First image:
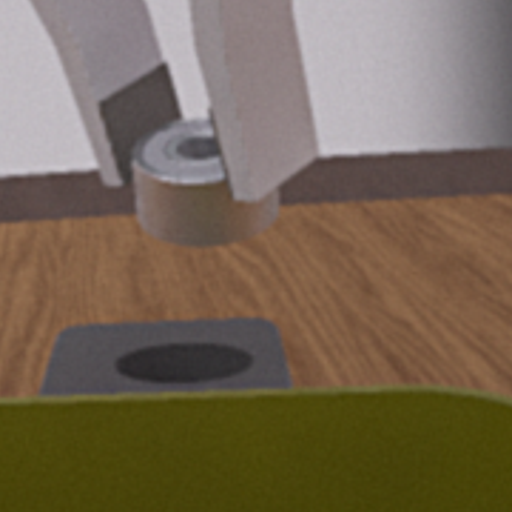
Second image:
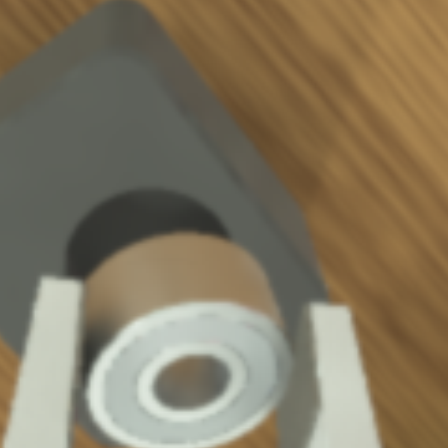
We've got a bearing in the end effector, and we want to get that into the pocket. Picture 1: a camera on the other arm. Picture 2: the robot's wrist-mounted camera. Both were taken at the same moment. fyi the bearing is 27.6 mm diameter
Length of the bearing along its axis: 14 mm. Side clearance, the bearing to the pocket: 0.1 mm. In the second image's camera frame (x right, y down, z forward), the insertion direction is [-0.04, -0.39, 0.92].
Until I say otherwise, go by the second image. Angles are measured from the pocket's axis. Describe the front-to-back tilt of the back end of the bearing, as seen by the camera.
Leaning away from the camera
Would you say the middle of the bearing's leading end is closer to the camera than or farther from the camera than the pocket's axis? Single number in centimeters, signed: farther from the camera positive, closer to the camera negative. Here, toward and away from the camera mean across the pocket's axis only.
-0.67
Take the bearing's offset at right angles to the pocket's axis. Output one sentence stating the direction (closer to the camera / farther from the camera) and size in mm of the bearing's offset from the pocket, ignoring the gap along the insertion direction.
The bearing is 6.7 mm closer to the camera.
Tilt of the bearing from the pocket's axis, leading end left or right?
Left
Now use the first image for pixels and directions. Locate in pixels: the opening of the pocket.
(183, 362)
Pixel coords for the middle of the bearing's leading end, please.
(208, 211)
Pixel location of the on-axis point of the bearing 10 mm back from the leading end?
(204, 165)
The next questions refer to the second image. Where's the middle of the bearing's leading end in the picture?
(172, 312)
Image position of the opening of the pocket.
(150, 269)
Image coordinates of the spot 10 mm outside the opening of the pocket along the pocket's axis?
(151, 296)
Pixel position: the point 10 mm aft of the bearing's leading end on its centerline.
(186, 363)
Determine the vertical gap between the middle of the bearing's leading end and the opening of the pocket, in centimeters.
2.90
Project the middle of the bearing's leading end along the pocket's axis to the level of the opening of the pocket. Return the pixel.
(166, 229)
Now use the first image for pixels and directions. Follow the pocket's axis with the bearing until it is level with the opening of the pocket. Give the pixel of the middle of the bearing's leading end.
(214, 355)
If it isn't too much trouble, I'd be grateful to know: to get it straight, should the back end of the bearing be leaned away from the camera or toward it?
Away
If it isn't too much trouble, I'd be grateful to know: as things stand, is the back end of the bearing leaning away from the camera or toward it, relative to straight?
Toward
